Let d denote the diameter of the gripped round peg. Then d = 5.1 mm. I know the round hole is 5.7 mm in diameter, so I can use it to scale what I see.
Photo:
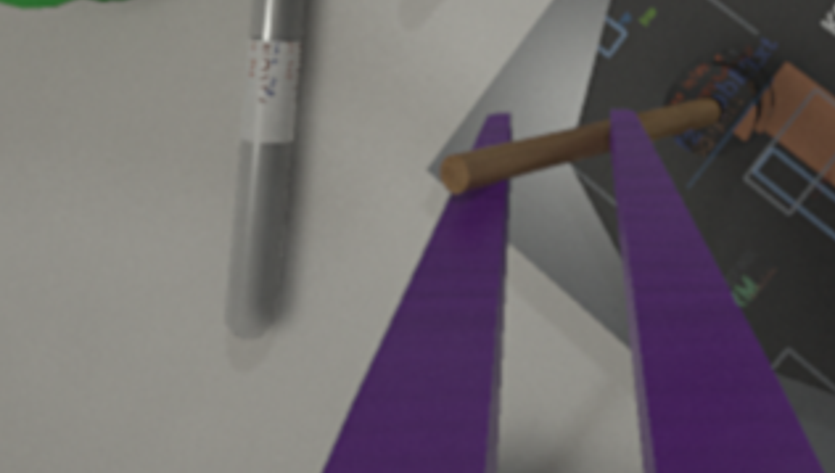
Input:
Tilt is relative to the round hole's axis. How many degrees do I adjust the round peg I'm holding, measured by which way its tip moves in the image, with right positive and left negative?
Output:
-21°

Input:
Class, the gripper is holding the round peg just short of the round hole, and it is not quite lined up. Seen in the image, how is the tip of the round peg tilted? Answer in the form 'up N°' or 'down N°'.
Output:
up 3°

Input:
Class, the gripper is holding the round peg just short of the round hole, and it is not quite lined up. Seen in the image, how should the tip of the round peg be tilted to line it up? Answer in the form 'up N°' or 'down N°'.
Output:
down 3°

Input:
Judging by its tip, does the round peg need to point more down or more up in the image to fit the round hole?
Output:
down
